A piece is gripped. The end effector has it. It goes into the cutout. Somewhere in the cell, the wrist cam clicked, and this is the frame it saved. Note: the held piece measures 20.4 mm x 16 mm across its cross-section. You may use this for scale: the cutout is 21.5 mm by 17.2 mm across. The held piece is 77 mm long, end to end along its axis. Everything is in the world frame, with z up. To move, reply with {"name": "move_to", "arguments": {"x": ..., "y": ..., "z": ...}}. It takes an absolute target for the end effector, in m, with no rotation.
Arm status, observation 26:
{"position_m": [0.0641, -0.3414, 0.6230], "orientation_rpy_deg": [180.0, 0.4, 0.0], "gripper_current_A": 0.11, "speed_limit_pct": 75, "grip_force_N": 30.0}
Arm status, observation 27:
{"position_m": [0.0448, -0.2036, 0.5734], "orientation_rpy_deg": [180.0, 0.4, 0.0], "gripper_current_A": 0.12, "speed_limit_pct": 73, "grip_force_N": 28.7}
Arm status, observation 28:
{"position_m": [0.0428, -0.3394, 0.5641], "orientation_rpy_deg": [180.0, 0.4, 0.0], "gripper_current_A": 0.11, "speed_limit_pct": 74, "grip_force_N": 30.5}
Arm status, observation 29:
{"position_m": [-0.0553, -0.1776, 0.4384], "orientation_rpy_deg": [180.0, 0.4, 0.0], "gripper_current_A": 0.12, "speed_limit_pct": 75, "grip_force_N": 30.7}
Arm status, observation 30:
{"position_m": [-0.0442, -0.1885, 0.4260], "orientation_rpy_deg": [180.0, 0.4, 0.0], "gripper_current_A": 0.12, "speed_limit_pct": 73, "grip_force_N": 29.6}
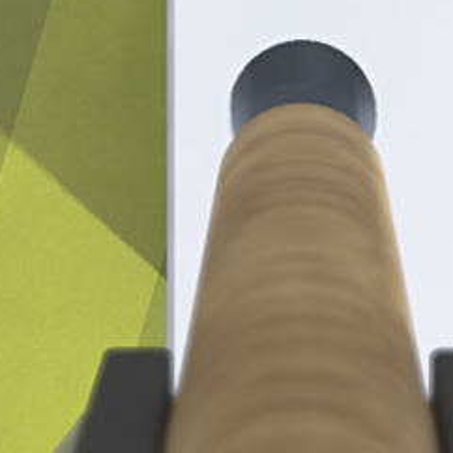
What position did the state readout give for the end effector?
[-0.0442, -0.1885, 0.4260]

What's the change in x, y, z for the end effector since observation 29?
[0.0111, -0.0109, -0.0124]

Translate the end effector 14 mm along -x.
{"name": "move_to", "arguments": {"x": -0.0582, "y": -0.1885, "z": 0.4260}}
